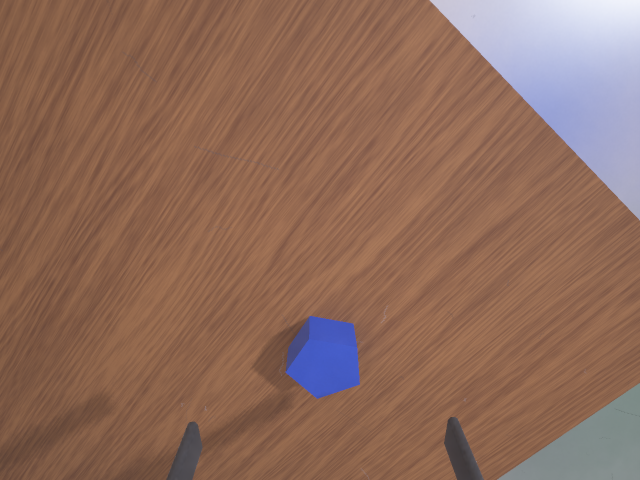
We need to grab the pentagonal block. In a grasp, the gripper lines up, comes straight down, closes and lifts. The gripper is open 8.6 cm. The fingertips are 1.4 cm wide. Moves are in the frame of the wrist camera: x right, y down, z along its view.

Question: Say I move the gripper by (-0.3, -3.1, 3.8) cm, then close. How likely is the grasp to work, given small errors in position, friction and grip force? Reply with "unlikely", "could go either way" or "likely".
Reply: unlikely
